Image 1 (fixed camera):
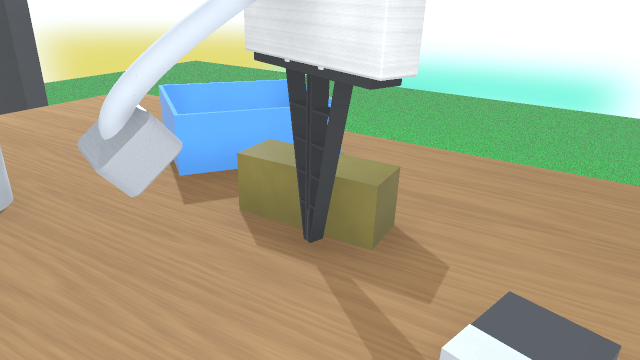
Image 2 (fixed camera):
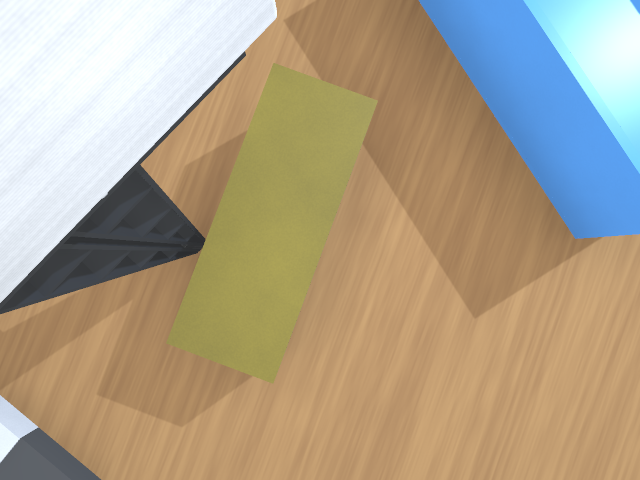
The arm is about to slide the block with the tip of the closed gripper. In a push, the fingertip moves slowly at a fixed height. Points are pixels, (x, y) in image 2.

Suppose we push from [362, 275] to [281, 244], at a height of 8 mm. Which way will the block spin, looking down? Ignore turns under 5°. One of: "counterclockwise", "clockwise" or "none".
clockwise
